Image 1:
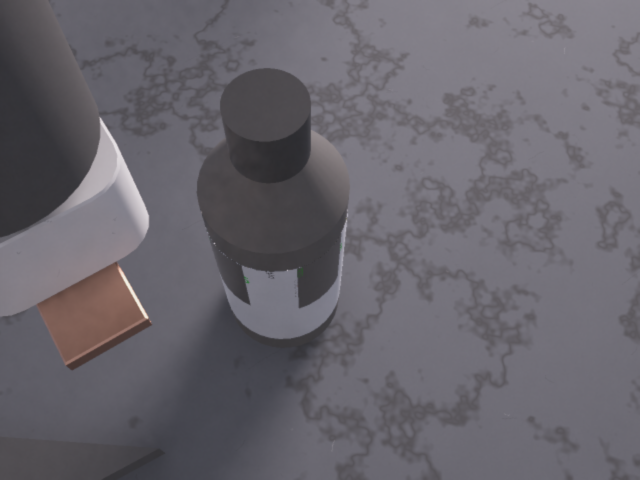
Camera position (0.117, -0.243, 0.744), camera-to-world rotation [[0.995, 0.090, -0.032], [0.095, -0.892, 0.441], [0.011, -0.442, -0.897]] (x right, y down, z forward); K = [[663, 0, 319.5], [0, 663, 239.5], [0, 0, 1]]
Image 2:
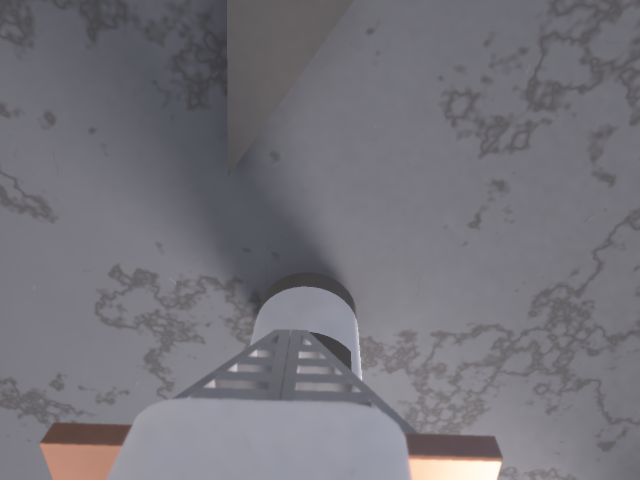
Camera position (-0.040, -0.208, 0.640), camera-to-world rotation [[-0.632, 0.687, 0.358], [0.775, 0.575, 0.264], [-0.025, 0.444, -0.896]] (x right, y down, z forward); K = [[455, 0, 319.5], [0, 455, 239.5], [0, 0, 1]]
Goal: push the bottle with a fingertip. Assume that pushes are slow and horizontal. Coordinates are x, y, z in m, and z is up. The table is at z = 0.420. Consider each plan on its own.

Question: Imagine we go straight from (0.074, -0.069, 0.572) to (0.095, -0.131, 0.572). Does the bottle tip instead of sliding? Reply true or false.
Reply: true

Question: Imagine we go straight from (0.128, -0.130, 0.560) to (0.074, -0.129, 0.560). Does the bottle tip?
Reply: Yes.
